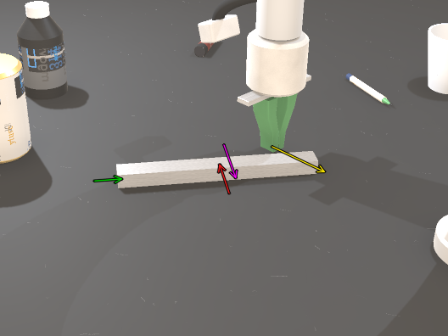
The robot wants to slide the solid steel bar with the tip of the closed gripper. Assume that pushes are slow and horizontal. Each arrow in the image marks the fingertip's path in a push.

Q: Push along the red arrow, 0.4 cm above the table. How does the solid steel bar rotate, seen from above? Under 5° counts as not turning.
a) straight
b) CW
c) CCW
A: c
